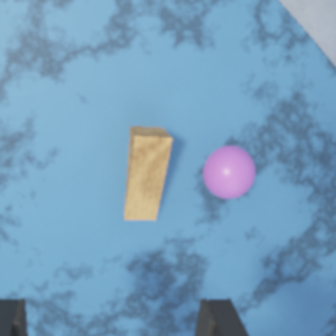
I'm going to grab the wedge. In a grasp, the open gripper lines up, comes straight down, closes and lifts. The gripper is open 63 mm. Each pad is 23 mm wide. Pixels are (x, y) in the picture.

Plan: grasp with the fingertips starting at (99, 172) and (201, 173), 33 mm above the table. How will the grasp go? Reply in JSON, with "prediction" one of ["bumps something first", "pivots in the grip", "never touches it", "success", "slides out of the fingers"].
{"prediction": "never touches it"}
